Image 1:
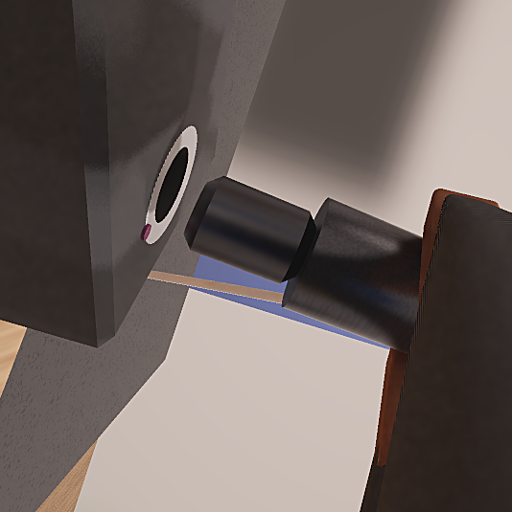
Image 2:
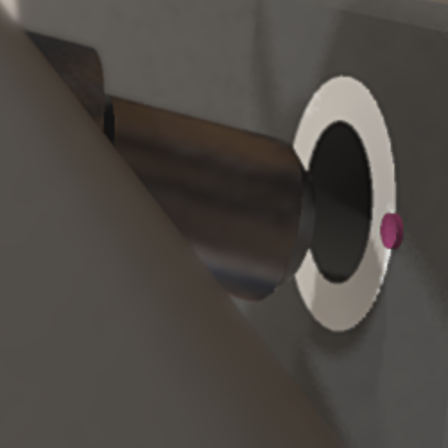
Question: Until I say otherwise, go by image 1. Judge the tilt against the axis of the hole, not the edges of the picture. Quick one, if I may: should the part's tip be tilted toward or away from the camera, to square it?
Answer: Away

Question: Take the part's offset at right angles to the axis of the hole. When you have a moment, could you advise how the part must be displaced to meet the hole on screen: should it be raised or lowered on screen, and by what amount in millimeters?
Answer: Raised, 1.8 mm

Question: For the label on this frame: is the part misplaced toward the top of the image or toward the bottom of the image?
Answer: Bottom

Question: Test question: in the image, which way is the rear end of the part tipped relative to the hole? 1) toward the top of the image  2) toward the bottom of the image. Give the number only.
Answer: 2

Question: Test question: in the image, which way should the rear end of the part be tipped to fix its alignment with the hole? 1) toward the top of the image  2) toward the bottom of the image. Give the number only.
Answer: 1

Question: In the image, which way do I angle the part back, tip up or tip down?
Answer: Tip down

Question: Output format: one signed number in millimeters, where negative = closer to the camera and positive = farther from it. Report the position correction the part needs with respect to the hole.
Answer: 2.9
